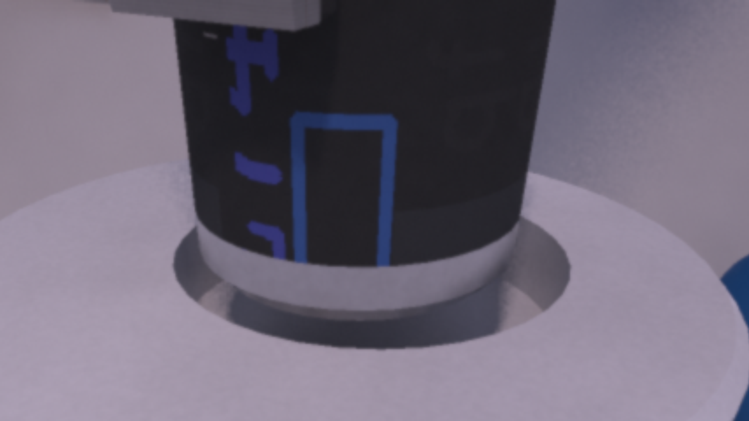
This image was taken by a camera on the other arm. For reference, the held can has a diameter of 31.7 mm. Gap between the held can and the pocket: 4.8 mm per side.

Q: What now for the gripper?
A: It's lined up and straight, so push it straight in.
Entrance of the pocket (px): (370, 251)
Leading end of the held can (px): (355, 257)
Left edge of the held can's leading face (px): (223, 254)
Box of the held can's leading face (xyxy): [221, 209, 490, 319]
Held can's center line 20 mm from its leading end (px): (361, 33)
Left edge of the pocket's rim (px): (177, 247)
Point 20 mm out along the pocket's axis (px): (378, 31)
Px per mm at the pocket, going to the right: 9.5
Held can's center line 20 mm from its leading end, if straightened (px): (361, 33)
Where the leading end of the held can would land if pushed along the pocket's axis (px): (355, 258)
